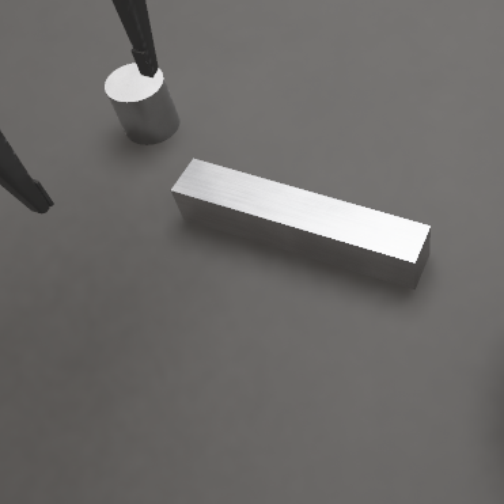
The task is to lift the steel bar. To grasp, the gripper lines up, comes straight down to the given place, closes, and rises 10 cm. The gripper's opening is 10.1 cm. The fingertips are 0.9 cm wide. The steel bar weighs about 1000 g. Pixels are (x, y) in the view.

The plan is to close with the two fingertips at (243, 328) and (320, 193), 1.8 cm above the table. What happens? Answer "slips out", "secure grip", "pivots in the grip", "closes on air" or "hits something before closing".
secure grip
